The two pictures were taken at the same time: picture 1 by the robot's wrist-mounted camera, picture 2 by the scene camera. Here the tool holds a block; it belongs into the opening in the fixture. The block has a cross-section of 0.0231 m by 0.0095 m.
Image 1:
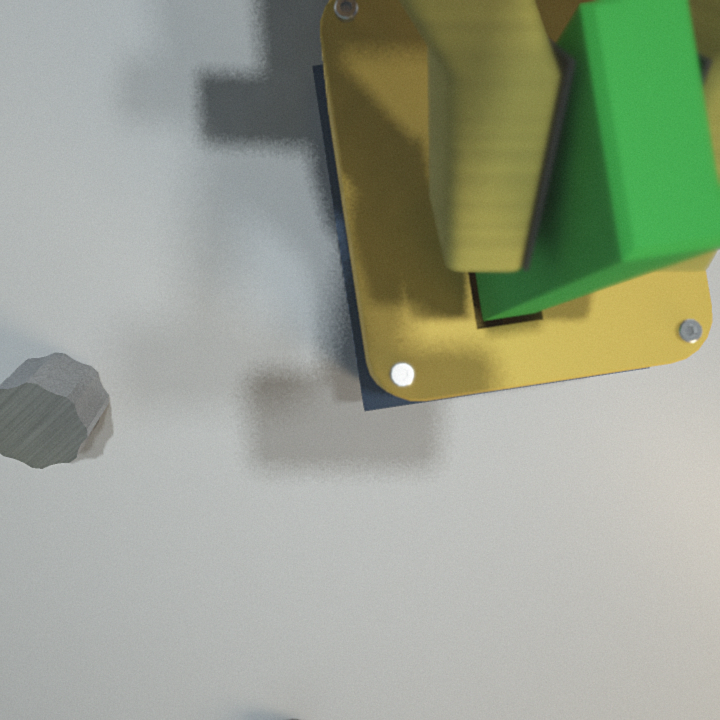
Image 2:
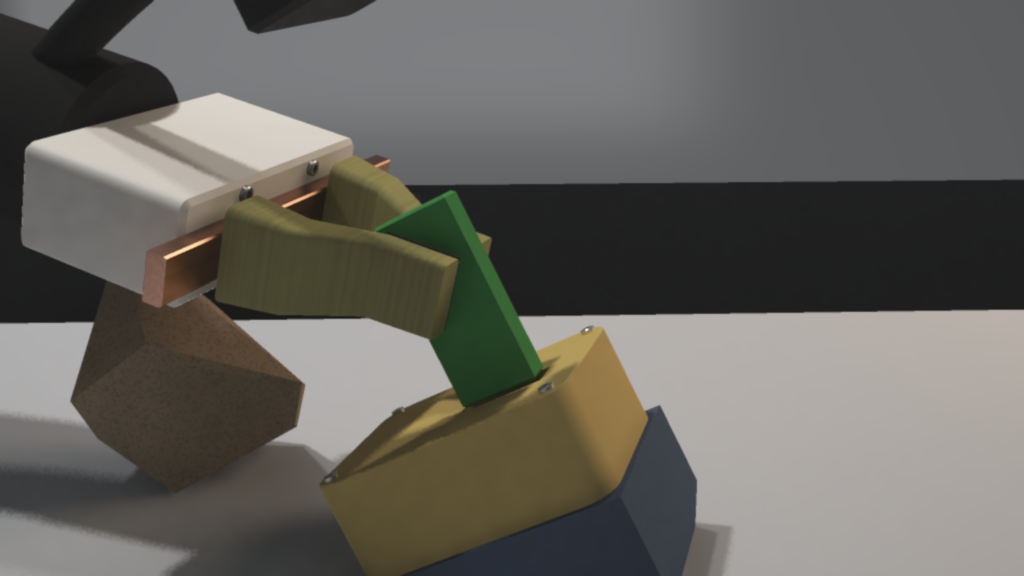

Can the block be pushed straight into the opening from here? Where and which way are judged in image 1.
Yes. It's lined up and straight, so push it straight in.
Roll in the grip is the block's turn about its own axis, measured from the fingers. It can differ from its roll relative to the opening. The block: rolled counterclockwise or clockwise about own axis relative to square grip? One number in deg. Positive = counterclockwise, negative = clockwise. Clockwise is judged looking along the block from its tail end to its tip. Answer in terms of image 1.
9
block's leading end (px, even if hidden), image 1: (497, 255)
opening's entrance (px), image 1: (499, 254)
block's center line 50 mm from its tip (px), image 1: (627, 146)
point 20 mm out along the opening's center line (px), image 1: (532, 226)
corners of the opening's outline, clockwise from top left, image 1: (455, 190), (521, 180), (543, 319), (476, 329)
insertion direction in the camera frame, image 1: [0.00, 0.03, 1.00]
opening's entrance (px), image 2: (505, 390)
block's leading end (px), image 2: (504, 389)
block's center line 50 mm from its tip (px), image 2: (422, 228)
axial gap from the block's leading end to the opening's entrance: 0 mm
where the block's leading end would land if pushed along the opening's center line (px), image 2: (505, 390)
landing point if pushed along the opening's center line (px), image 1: (497, 255)
